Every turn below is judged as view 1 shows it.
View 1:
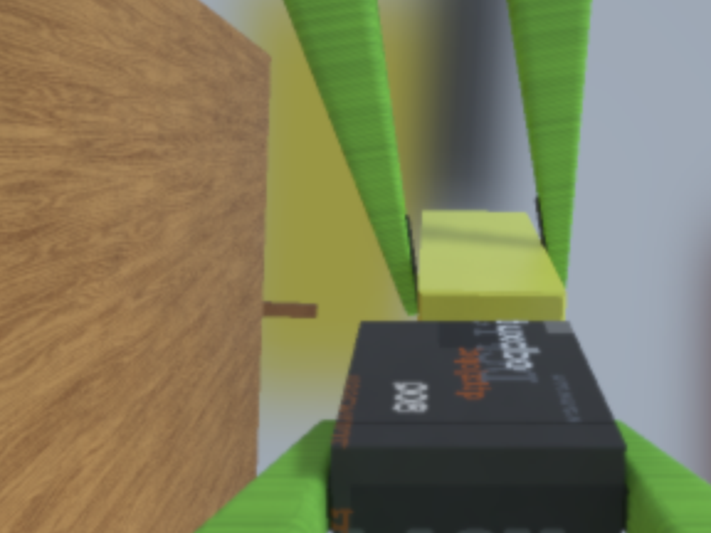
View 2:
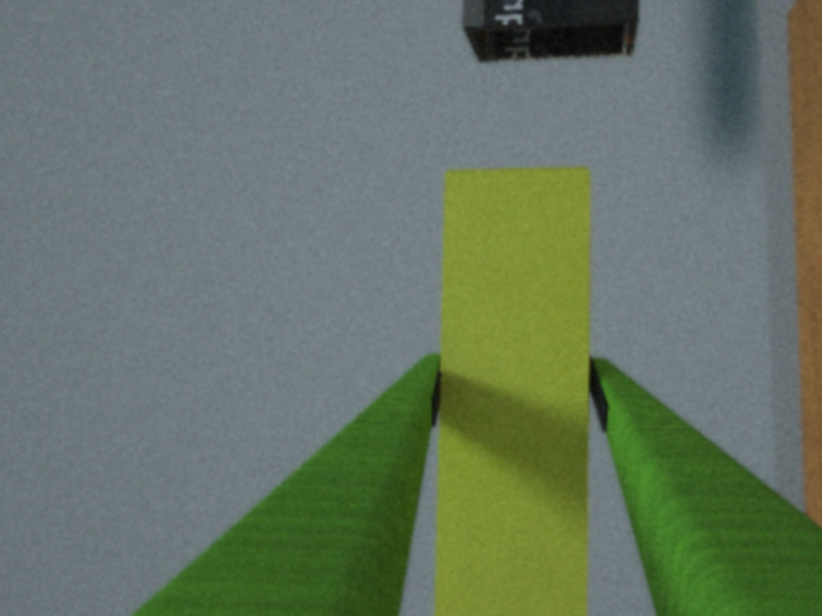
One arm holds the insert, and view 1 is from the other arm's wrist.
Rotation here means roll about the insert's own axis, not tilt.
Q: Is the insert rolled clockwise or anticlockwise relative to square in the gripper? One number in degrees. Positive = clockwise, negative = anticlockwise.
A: 9
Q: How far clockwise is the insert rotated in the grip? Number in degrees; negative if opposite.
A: 9
